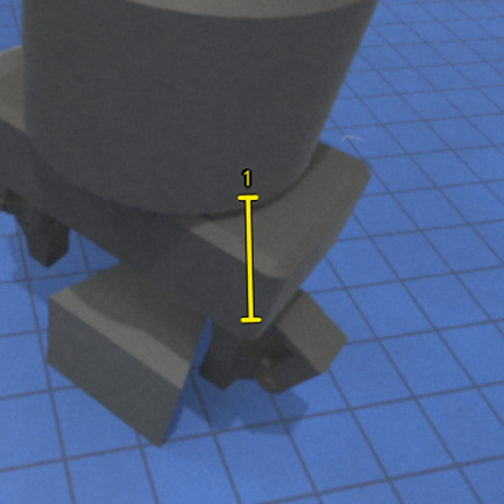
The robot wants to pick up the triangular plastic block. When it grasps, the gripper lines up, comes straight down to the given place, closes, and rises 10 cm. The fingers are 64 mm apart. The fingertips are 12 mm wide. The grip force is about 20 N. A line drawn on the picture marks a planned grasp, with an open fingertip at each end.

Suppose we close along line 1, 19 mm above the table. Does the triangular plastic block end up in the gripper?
No.
